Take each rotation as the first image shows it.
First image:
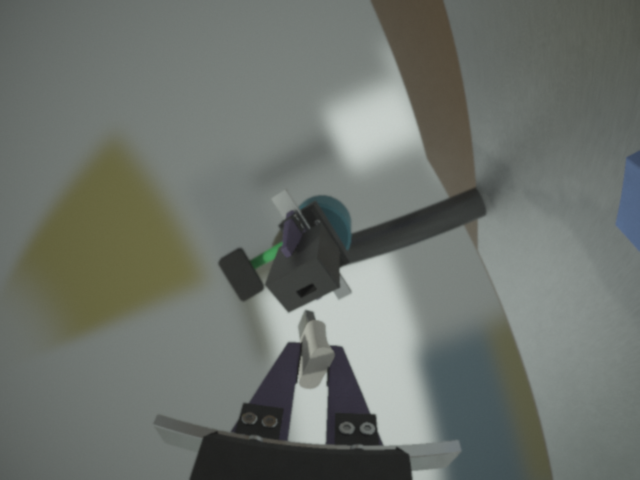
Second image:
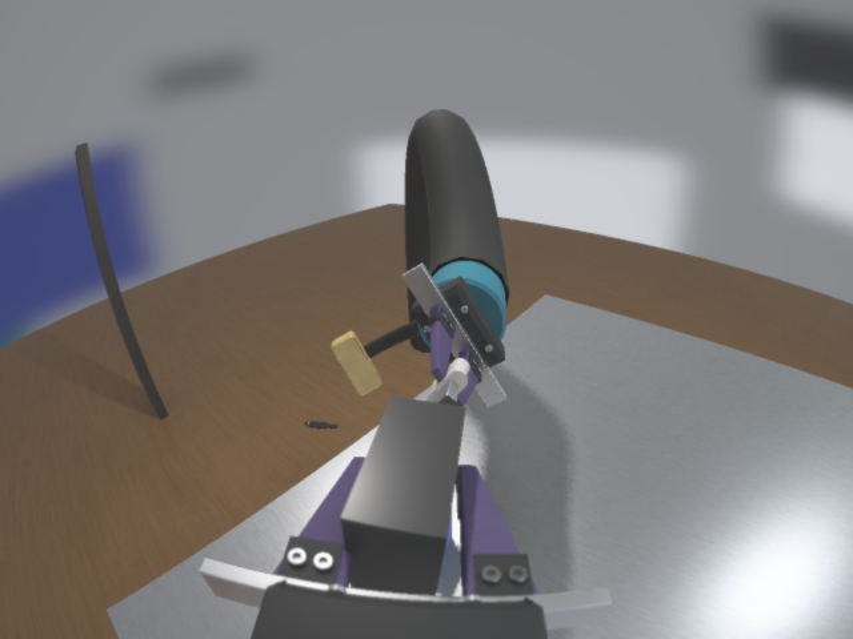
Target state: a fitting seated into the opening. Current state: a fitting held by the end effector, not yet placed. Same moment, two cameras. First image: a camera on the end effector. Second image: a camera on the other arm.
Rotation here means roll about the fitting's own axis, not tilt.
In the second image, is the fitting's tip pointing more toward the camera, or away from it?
Toward
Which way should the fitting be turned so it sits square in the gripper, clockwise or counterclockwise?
Counterclockwise
